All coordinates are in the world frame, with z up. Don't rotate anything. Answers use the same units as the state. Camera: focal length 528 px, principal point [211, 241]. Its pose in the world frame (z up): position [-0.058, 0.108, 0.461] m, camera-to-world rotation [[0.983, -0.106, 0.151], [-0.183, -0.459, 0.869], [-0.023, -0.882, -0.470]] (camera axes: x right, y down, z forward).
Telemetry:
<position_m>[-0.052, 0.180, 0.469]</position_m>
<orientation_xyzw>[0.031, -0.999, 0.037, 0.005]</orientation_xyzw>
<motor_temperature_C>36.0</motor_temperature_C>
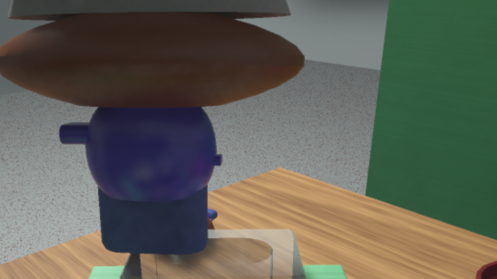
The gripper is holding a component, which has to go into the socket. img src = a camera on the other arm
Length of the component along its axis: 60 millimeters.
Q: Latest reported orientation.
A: [0.031, -0.999, 0.037, 0.005]
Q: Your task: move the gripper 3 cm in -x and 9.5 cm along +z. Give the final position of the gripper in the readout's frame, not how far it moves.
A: [-0.082, 0.180, 0.564]
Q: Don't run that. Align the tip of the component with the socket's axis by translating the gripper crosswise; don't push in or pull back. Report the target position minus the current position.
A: [0.008, -0.002, 0.000]
